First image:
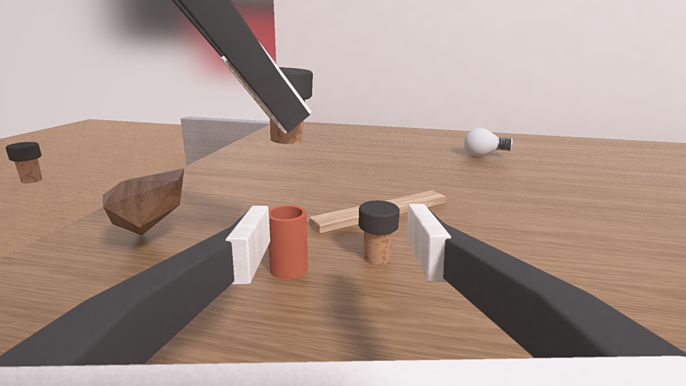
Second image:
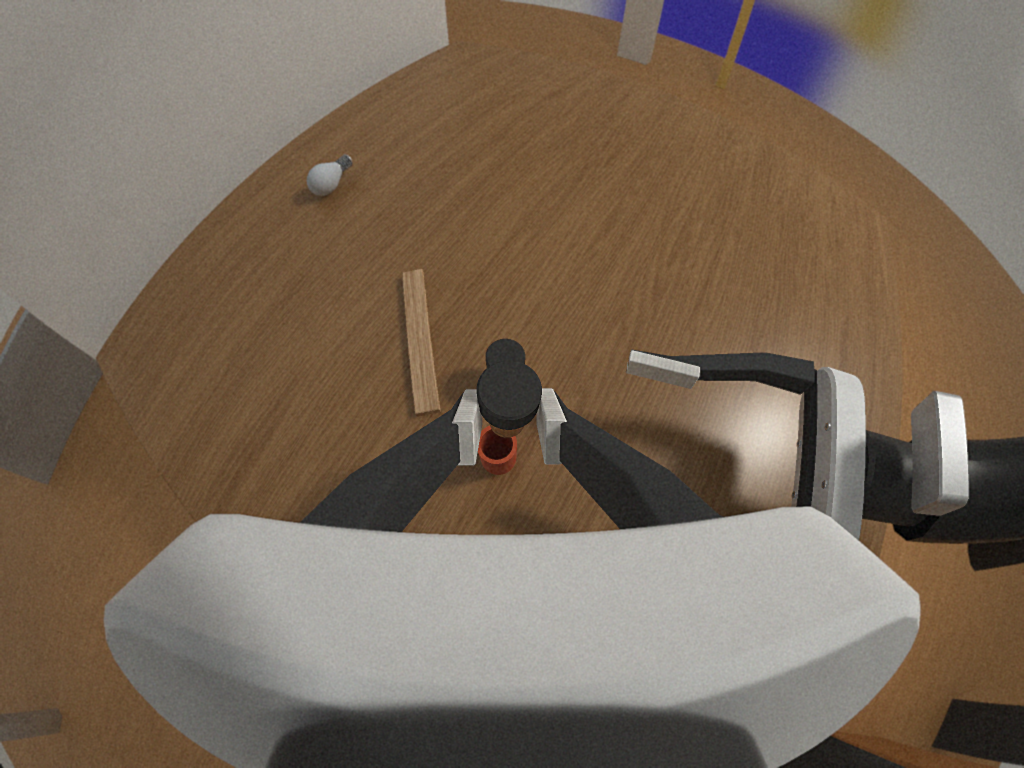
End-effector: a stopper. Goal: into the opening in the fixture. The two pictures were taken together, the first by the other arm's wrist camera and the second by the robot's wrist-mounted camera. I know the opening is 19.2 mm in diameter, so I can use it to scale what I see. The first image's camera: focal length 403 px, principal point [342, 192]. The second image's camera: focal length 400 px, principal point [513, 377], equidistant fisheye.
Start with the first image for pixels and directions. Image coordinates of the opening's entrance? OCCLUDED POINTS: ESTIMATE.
[286, 212]
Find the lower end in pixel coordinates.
[286, 139]
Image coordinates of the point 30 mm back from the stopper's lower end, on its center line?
[287, 83]
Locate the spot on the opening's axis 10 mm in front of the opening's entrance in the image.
[286, 197]
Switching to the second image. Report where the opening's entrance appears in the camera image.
[496, 443]
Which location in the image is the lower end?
[507, 420]
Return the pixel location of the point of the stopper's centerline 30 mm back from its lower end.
[508, 395]
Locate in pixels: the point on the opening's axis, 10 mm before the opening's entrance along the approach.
[495, 439]
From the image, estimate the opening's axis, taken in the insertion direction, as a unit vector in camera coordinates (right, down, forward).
[-0.01, 0.40, 0.92]
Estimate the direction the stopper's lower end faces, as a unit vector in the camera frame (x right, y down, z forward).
[-0.04, 0.44, 0.90]
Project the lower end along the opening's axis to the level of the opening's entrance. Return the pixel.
[507, 443]
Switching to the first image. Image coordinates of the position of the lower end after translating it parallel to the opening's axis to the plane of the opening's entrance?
[289, 217]
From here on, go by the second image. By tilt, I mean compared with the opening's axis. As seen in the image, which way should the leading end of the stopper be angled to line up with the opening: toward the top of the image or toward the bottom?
top
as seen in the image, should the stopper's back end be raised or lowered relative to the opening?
it should be lowered.
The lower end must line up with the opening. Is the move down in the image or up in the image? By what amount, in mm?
Down, 0.1 mm
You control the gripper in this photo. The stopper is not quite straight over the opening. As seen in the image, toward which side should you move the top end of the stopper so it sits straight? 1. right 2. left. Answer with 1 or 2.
2
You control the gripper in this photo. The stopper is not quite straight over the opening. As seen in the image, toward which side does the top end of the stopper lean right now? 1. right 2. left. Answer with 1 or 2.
1
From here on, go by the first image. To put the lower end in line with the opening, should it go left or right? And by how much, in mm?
Left, 1.3 mm
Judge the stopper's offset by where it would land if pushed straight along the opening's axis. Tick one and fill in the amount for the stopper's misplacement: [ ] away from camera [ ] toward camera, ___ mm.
Toward camera, 6.5 mm
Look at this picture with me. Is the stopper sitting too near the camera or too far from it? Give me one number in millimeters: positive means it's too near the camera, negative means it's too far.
+6.5 mm
